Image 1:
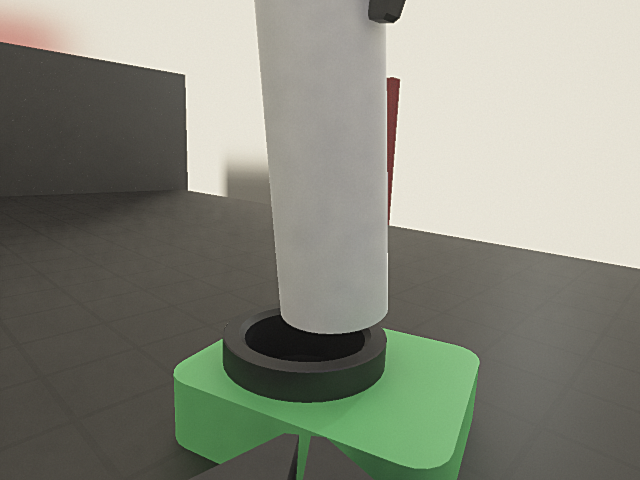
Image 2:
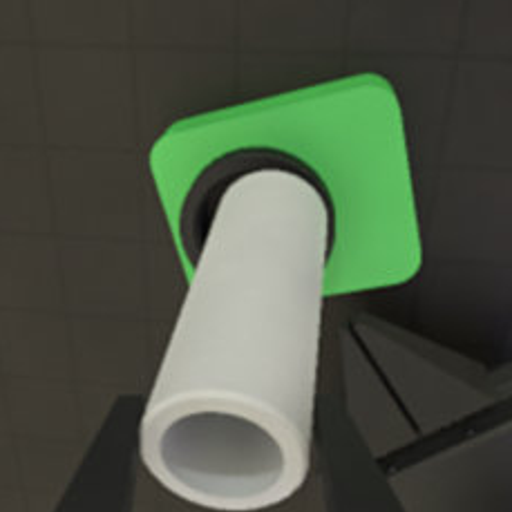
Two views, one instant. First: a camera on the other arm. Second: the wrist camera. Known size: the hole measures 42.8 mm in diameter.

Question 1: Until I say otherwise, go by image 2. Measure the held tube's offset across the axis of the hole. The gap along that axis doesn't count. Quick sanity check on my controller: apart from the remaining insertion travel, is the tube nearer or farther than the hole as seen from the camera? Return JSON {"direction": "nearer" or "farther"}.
{"direction": "nearer"}
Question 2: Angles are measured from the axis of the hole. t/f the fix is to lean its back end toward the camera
true
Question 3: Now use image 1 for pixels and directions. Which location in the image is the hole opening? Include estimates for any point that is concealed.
[305, 330]
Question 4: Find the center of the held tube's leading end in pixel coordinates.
[334, 307]
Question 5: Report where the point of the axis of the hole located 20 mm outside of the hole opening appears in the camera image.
[307, 276]
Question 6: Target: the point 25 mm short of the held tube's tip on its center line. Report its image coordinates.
[330, 240]
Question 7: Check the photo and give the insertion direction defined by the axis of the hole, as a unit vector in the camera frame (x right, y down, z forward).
[-0.04, 0.98, 0.21]
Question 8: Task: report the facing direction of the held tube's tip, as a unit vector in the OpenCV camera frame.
[0.05, 0.96, 0.28]
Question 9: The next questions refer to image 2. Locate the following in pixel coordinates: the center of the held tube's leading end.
[271, 221]
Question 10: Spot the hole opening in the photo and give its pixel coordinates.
[255, 232]
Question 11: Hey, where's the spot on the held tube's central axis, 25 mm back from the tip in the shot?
[263, 259]
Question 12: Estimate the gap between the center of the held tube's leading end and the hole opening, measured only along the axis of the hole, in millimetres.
8.5
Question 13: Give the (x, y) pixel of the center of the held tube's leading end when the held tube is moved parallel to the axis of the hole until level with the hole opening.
[273, 213]
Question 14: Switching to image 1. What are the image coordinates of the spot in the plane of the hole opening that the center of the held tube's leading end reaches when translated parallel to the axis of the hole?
[332, 329]
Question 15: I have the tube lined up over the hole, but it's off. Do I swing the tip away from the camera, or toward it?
Toward the camera.
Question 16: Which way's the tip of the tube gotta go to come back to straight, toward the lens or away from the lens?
Toward
